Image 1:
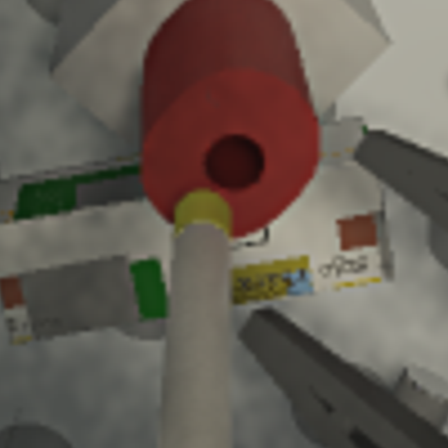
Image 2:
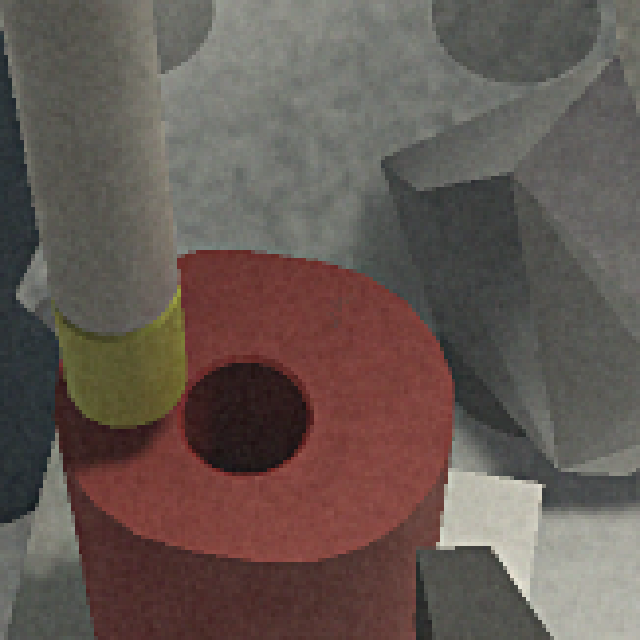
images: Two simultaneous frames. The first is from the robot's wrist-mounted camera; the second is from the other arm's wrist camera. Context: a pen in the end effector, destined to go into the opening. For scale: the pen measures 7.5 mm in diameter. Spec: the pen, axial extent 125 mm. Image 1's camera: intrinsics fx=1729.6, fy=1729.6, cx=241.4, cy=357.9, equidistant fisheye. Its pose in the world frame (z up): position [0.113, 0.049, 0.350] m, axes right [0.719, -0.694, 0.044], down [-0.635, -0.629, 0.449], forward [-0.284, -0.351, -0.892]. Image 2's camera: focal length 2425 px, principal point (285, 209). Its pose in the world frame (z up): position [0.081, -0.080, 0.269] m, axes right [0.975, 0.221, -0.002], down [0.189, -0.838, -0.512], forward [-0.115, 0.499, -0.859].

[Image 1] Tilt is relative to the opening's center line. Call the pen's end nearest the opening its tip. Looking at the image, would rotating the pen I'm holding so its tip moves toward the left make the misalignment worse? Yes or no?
No

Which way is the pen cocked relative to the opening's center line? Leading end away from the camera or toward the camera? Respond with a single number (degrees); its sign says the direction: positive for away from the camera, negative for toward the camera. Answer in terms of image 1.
+1

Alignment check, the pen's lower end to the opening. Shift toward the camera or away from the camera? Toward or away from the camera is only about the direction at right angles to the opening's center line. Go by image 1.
Toward

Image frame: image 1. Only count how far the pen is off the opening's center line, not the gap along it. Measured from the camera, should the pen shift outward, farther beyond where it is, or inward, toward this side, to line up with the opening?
Inward
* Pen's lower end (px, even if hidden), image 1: (202, 213)
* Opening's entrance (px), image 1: (234, 163)
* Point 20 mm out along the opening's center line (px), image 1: (241, 219)
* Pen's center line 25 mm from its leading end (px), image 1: (200, 288)
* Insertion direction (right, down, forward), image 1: [-0.04, -0.45, 0.89]
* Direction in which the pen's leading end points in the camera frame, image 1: [-0.01, -0.44, 0.90]
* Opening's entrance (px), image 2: (245, 415)
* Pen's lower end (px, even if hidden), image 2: (127, 382)
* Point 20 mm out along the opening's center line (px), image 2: (239, 260)
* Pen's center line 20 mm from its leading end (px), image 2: (103, 208)
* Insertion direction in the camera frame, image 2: [0.00, 0.51, 0.86]
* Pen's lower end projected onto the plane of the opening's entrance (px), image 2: (130, 407)
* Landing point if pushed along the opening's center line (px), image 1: (202, 204)
